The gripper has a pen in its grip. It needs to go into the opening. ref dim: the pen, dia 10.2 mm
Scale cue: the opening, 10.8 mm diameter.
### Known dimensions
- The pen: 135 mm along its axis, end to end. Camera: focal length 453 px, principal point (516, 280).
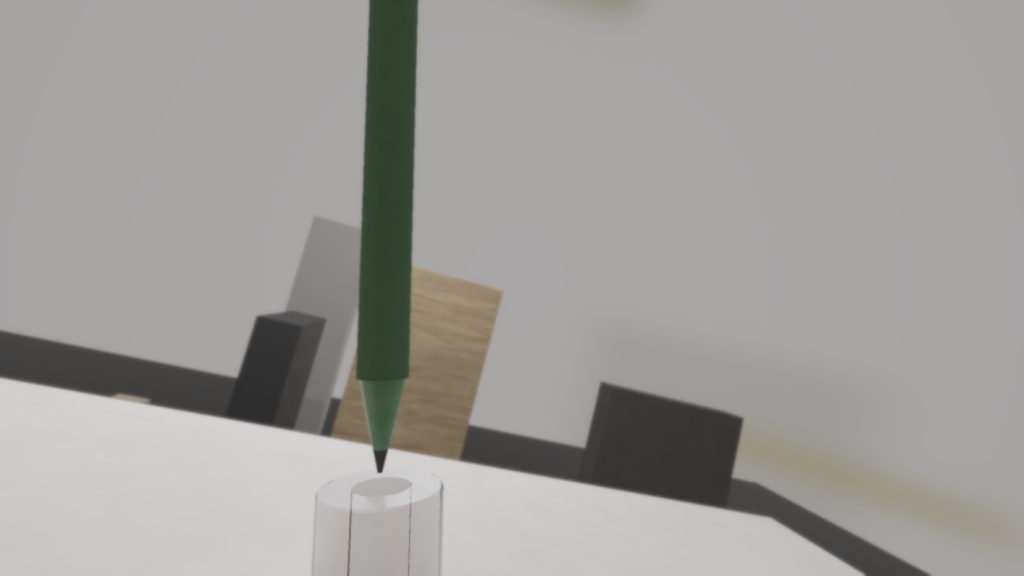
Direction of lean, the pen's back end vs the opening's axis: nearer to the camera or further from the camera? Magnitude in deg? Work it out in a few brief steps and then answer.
If it were straight, the pen would be seen about 74° from end-on
It's seen about 73° from end-on
Its back end leans 74 - 73 = 1° nearer to the camera, so its leading end points further from the camera
Answer: 1° nearer
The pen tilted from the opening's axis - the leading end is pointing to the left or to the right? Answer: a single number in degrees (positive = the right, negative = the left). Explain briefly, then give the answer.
Leading end at (380, 472)
50 mm back along its center line: (387, 219)
If it were straight, that would be at (389, 220)
The difference has a component of 1.6 px to the left
At about 5.06 px/mm, that's 1.6 / 5.06 = 0.3 mm
Its back end leans asin(0.3 / 50) = 0° that way
Answer: 0
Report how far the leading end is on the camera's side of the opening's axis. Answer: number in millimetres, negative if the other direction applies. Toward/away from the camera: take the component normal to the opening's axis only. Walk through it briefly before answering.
Leading end at (380, 472), opening at (381, 486)
Gap along the axis ≈ 1.4 mm
Pushed straight in, it lands at (379, 480)
Its miss has a component of 6.3 px further from the camera
Scale that way ≈ 1.69 px/mm
Offset = 6.3 / 1.69 = 3.7 mm
Answer: -3.7
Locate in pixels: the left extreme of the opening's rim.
(351, 488)
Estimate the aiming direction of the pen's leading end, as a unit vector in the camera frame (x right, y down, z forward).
[0.00, 0.99, -0.10]
